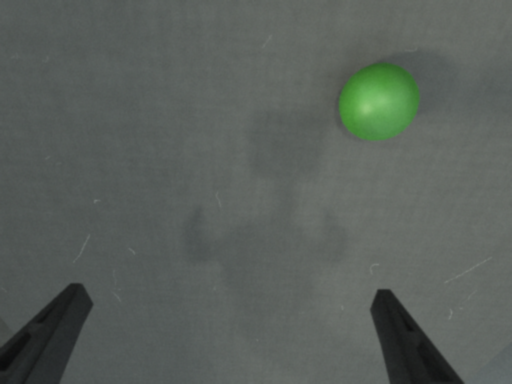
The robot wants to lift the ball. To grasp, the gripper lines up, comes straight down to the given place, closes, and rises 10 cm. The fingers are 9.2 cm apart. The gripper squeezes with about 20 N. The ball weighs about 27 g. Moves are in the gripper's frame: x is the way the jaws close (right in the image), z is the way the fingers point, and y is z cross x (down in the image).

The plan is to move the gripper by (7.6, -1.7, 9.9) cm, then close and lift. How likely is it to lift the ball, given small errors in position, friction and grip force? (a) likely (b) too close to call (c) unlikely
c

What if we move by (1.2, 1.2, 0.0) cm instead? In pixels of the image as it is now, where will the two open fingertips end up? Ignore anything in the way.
(134, 315) and (401, 320)

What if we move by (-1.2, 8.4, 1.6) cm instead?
(131, 362) and (304, 366)
